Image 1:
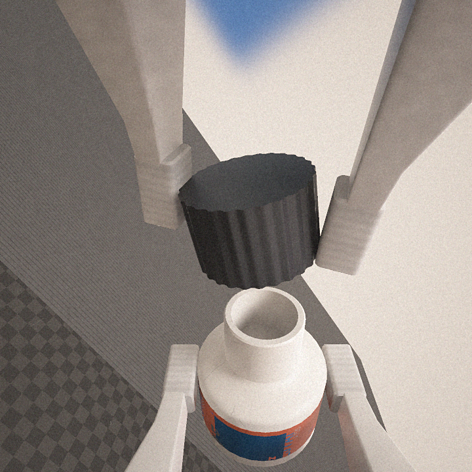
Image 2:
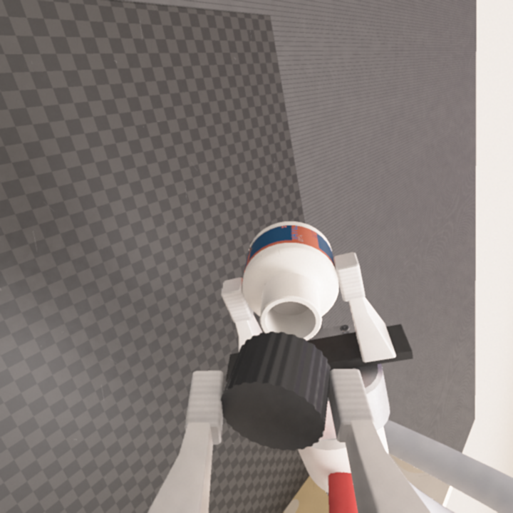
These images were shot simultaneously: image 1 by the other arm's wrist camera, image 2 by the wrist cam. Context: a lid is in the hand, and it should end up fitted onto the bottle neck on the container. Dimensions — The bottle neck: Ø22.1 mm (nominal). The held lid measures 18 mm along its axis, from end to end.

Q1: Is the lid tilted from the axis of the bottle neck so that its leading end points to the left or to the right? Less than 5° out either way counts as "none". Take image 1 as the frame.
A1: right
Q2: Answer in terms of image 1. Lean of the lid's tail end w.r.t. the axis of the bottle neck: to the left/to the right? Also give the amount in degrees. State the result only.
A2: 10.7° left
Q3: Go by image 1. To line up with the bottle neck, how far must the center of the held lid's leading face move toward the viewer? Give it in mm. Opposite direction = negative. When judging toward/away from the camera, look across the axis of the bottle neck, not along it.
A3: 0.4
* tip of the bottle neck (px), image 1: [264, 312]
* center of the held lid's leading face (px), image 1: [258, 248]
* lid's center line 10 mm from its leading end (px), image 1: [251, 211]
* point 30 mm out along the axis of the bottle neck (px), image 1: [270, 215]
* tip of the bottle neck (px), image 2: [290, 321]
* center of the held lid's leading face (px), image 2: [283, 366]
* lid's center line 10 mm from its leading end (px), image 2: [276, 393]
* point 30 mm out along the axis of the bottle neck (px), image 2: [291, 391]
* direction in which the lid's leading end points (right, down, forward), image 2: [0.25, -0.53, 0.81]
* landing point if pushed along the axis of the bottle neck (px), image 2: [283, 321]
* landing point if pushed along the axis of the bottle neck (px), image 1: [255, 311]
